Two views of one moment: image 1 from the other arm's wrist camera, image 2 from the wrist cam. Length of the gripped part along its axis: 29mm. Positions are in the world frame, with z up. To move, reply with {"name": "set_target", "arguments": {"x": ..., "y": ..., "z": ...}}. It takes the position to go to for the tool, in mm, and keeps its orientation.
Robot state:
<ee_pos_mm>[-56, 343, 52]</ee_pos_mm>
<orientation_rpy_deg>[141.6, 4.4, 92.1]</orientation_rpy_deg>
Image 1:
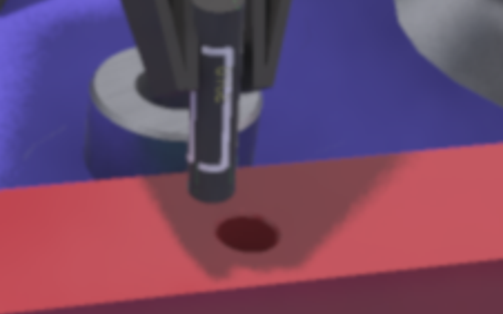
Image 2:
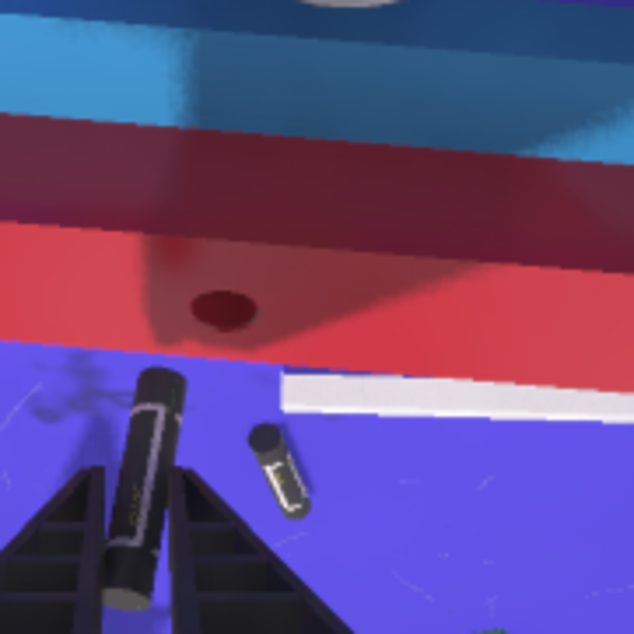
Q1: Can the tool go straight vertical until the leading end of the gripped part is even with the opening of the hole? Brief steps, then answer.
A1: Now at [-56, 343, 52]
Move by [0, 0, -9]
x: -56 + 0 = -56
y: 343 + 0 = 343
z: 52 - 9 = 43
Answer: {"name": "set_target", "arguments": {"x": -56, "y": 343, "z": 43}}
